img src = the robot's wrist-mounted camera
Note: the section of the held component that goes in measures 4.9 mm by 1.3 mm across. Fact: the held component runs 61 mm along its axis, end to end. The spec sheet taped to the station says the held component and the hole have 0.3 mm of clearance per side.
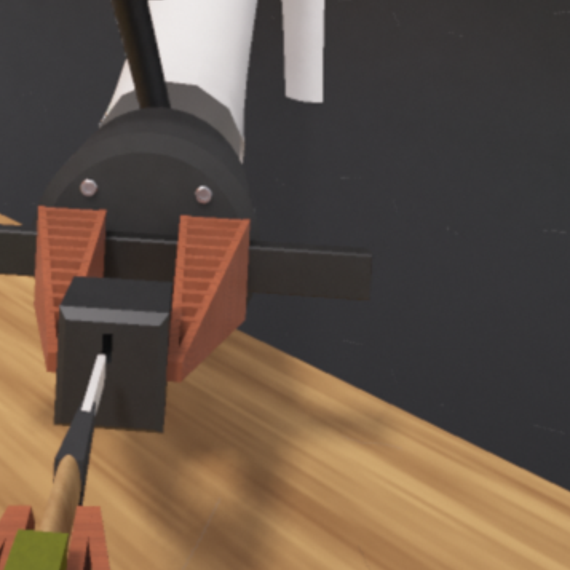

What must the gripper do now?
It's lined up and straight, so guide it straight in.
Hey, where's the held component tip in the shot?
(101, 368)
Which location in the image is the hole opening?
(107, 348)
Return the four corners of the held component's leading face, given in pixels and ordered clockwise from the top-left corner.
(98, 354), (105, 355), (104, 382), (97, 381)
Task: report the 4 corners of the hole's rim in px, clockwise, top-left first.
(102, 333), (112, 334), (111, 363), (101, 362)
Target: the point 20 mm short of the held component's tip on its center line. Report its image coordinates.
(80, 442)
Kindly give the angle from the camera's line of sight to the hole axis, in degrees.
28.5
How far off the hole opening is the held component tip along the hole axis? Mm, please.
6.9 mm
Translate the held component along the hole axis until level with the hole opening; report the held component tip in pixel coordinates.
(106, 348)
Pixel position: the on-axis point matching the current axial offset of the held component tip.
(101, 368)
